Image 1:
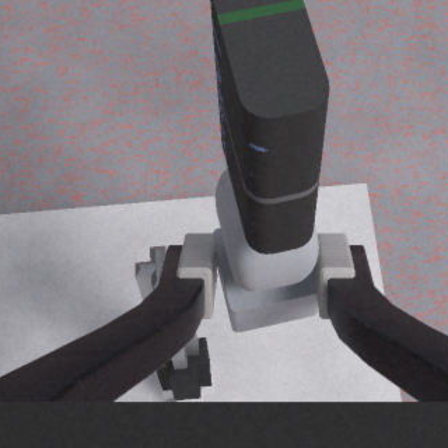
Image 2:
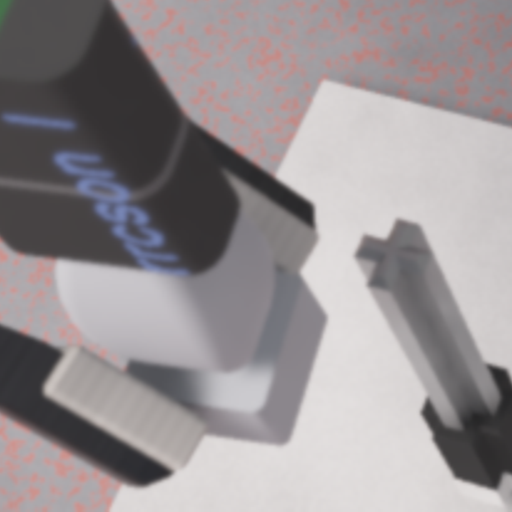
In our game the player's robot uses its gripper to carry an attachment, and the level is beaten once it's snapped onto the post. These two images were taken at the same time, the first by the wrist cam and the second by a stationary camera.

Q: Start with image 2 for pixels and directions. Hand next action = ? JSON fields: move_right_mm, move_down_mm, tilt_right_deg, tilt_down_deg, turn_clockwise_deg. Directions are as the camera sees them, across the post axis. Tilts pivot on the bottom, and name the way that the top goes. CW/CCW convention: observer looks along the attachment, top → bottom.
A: {"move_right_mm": 13.1, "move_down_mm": -16.0, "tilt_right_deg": 0, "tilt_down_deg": 0, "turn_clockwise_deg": 8}
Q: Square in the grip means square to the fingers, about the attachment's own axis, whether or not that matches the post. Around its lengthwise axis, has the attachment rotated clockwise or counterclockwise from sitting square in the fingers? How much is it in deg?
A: Counterclockwise, 13.5°
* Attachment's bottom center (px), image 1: (266, 285)
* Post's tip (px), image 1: (158, 265)
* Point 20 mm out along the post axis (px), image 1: (145, 217)
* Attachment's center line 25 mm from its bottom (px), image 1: (266, 223)
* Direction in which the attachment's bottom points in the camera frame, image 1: [0.00, 0.40, 0.91]
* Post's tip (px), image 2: (391, 250)
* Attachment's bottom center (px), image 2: (243, 369)
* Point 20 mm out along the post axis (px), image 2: (351, 171)
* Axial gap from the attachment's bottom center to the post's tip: 5.2 mm
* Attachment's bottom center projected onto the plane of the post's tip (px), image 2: (256, 386)
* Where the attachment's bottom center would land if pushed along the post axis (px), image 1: (266, 296)
